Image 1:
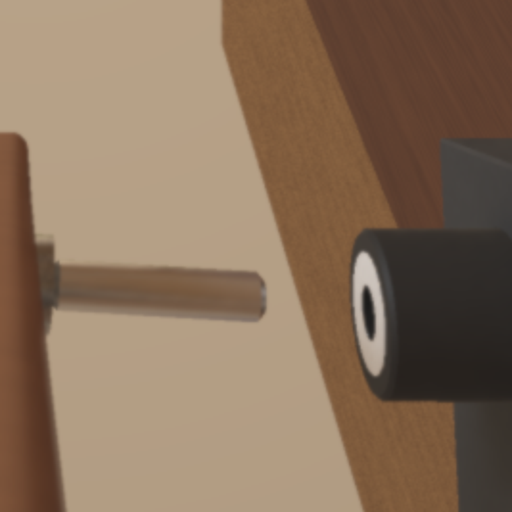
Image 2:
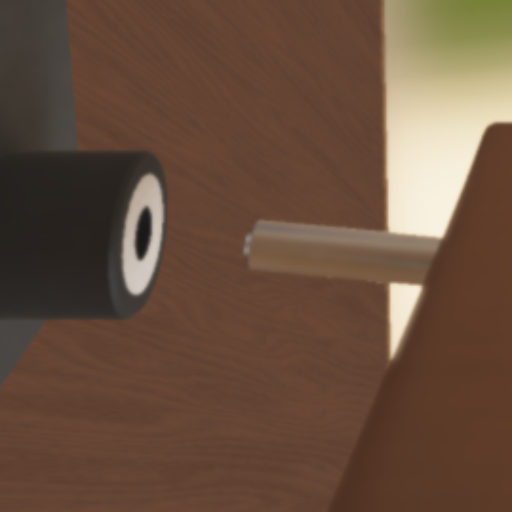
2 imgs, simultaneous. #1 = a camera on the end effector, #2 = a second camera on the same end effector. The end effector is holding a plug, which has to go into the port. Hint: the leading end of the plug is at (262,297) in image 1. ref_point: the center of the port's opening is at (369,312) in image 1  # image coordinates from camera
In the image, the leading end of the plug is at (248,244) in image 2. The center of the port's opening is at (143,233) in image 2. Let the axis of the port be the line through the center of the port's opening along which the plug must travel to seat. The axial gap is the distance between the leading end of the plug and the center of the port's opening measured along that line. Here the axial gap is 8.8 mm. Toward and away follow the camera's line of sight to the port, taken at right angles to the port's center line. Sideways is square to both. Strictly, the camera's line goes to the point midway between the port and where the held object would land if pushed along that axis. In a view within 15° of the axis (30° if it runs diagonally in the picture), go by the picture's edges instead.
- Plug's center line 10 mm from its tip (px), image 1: (145,290)
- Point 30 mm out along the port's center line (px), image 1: (12,312)
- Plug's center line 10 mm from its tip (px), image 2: (365,255)
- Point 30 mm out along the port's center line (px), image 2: (497,233)
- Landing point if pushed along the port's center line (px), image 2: (145,243)
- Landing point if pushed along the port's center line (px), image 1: (367,297)
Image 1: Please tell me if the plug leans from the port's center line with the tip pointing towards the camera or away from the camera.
Away
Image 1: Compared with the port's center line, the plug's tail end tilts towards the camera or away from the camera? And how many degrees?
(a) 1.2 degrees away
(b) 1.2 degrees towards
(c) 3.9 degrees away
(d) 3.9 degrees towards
d
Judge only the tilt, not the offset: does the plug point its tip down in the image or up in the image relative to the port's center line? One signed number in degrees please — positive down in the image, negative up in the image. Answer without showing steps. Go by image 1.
3.0
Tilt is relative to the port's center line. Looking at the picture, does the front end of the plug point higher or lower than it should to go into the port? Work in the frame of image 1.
lower
